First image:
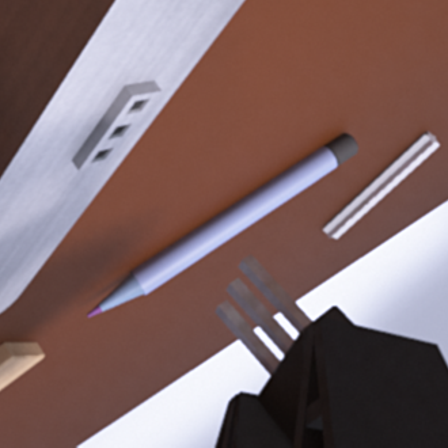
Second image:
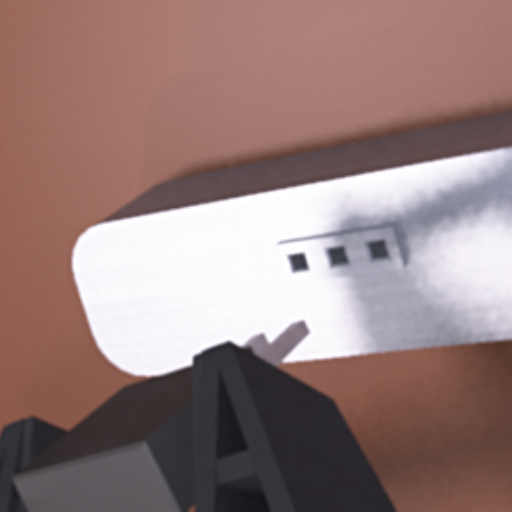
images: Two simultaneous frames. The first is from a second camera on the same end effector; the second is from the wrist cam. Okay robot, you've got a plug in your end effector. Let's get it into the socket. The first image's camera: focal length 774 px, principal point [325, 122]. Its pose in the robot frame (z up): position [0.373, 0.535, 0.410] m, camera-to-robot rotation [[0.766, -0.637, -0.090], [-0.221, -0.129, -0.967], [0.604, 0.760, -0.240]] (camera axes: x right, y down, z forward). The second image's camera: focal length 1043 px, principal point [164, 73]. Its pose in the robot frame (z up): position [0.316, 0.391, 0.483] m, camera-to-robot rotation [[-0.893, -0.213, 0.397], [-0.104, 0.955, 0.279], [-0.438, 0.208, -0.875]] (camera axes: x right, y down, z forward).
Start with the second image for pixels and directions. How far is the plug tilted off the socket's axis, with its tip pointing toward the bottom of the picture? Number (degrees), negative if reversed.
-3

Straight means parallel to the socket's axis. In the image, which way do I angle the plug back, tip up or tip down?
Tip down

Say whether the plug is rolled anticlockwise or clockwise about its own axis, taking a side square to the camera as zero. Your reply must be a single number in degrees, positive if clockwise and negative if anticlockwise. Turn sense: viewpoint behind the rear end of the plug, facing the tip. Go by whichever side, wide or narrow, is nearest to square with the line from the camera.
+18

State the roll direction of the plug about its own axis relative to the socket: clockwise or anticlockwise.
Anticlockwise

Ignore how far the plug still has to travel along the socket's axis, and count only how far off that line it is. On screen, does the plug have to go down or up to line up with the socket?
Down

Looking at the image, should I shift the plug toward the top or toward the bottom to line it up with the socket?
Shift it toward the bottom of the image.

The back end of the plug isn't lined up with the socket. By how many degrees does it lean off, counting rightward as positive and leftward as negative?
-8°

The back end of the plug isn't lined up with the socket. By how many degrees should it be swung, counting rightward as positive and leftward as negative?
+8°
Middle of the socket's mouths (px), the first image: [119, 131]
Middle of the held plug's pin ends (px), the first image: [232, 284]
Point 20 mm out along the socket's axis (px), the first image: [207, 255]
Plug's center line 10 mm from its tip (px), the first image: [286, 344]
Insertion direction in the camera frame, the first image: [-0.60, -0.76, 0.24]
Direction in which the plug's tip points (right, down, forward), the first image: [-0.69, -0.66, 0.31]
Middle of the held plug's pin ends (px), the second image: [261, 340]
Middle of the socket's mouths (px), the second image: [337, 256]
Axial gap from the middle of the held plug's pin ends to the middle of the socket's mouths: 24.7 mm
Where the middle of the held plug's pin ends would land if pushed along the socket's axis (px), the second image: [335, 250]
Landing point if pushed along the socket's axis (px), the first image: [123, 130]

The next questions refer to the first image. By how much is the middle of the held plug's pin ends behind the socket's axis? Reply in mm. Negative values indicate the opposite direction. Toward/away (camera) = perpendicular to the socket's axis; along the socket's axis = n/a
+0.6

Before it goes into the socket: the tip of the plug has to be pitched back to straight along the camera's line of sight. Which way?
Toward the lens
